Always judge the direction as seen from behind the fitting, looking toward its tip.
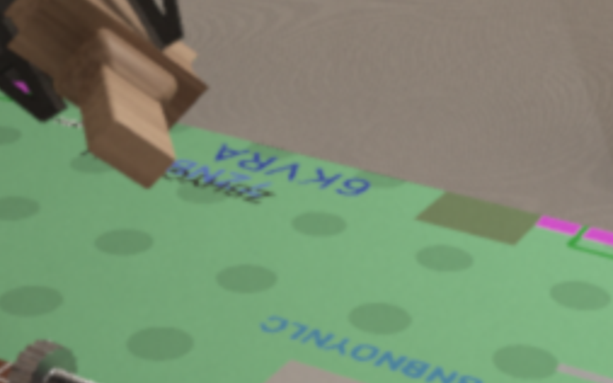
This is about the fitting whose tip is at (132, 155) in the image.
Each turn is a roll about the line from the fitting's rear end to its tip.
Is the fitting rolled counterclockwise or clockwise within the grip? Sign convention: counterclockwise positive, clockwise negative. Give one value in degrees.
-18
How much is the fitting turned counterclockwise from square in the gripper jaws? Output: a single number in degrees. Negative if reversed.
-18
